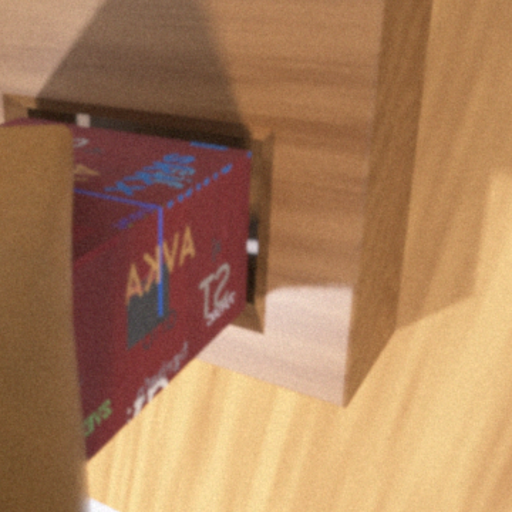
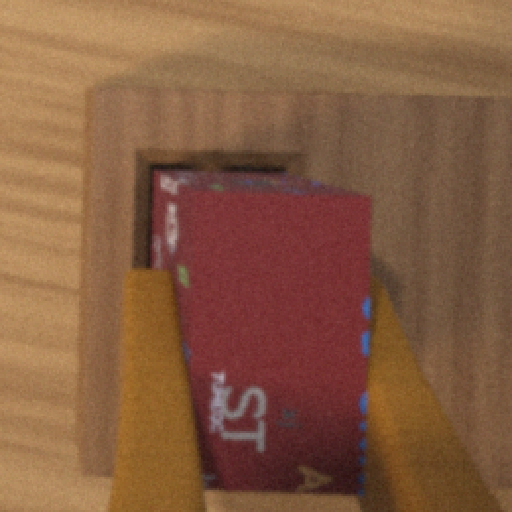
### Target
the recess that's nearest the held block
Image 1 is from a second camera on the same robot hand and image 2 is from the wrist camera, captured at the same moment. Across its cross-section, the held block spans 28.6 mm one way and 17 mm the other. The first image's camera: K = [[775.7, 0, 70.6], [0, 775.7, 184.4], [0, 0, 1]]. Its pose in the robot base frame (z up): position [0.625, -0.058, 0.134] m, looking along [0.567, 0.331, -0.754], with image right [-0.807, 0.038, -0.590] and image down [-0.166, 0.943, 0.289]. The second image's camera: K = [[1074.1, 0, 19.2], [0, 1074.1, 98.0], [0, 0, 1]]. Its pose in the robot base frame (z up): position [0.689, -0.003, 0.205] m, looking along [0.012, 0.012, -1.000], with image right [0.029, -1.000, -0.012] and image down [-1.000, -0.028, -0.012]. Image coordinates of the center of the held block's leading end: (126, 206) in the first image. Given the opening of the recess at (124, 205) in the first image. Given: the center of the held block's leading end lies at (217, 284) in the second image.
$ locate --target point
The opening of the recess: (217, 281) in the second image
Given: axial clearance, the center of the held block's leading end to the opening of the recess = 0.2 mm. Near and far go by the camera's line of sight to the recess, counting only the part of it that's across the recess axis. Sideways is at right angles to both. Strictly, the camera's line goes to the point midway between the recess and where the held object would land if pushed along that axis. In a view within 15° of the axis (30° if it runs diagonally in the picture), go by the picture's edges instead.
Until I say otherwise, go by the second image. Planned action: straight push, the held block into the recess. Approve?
Yes. It's lined up and straight, so push it straight in.
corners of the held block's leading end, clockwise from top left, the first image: (21, 116), (251, 151), (245, 309), (29, 249)
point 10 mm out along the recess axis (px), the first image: (70, 235)
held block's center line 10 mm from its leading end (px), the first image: (72, 237)
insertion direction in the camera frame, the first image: [0.59, -0.29, 0.75]
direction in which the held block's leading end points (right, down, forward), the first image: [0.59, -0.29, 0.75]
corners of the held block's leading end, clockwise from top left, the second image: (154, 170), (286, 174), (281, 398), (148, 394)
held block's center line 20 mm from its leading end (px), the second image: (248, 314)
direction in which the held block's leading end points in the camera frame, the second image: [0.01, 0.01, 1.00]
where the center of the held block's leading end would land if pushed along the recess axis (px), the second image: (217, 284)
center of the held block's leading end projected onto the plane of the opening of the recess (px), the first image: (127, 206)
